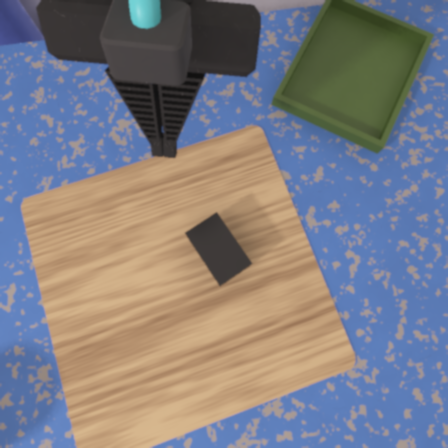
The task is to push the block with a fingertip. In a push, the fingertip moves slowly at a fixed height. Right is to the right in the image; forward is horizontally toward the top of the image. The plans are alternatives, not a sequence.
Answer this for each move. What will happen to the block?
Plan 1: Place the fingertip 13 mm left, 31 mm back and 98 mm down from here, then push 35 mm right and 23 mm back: It slides along with almost no turn.
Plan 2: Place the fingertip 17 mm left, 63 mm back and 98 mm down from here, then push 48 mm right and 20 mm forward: It slides, and turns clockwise by about 35° (seen from above).
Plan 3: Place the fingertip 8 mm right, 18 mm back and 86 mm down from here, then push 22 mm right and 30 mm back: It slides along with almost no turn.
